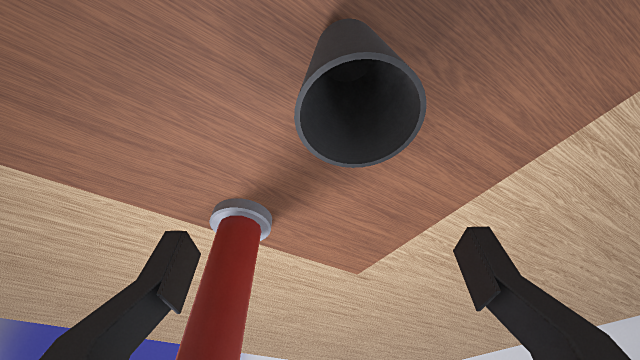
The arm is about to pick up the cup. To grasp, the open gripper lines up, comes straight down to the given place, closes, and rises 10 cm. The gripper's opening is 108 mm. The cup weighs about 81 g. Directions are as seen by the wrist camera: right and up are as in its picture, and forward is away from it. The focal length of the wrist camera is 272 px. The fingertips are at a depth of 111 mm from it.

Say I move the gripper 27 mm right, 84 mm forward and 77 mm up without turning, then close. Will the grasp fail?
No.

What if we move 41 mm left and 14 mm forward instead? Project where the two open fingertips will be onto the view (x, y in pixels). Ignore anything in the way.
[120, 235] and [353, 232]

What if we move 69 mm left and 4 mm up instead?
[28, 232] and [289, 229]

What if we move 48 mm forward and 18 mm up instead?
[232, 193] and [417, 190]

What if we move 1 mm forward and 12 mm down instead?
[195, 271] and [458, 268]

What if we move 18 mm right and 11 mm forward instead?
[245, 236] and [486, 233]

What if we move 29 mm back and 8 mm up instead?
[150, 239] and [509, 234]

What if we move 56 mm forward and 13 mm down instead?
[236, 242] and [412, 240]

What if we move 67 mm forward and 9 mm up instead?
[241, 205] and [406, 202]
